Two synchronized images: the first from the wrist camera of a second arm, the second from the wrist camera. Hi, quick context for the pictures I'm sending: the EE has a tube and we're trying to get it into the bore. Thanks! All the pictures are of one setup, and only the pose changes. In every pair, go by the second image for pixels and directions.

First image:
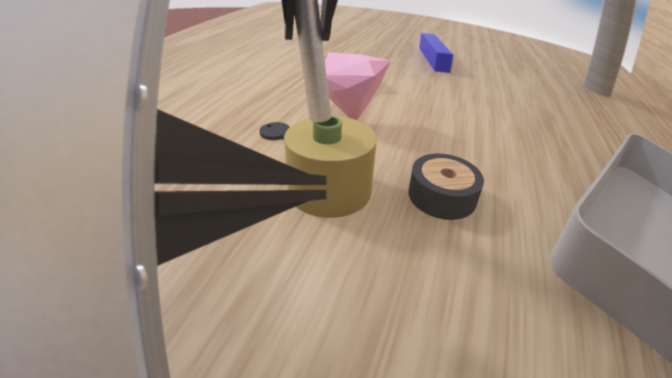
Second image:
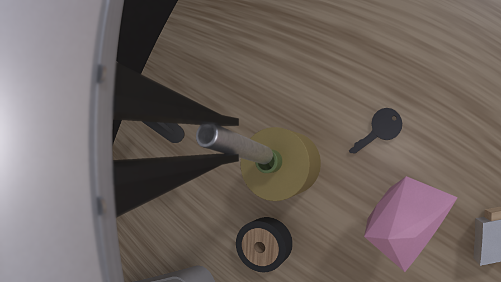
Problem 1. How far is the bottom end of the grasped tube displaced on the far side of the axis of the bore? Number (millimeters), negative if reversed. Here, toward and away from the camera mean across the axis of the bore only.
-0.1
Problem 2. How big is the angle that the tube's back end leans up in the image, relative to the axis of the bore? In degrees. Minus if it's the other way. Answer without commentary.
7
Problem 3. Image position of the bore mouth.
[265, 161]
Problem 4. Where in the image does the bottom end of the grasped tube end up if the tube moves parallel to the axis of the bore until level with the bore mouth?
[266, 155]

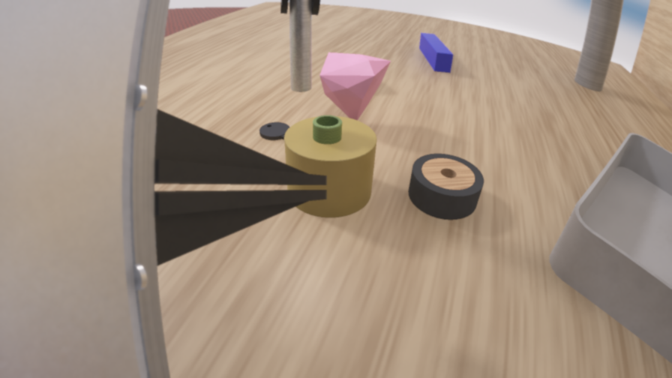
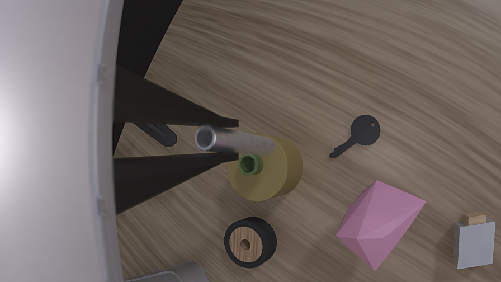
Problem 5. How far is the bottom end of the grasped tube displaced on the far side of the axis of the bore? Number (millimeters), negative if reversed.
-20.5
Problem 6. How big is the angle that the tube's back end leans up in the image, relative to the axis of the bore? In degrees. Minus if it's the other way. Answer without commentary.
0
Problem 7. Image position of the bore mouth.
[247, 164]
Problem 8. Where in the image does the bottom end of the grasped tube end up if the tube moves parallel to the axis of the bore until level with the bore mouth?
[273, 147]
